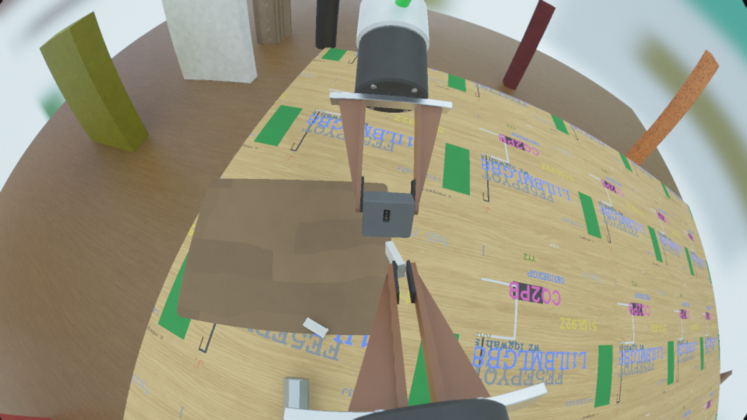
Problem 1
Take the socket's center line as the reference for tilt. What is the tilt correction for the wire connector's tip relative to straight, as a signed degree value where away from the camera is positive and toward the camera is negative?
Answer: +3.2°
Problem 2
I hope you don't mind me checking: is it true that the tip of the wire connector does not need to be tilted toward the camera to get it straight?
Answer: Yes
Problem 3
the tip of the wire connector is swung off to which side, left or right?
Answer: left
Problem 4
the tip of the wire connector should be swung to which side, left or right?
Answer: right
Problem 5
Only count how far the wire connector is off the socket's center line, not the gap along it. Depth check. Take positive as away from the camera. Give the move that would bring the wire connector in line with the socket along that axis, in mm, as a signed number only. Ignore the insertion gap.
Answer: -12.0
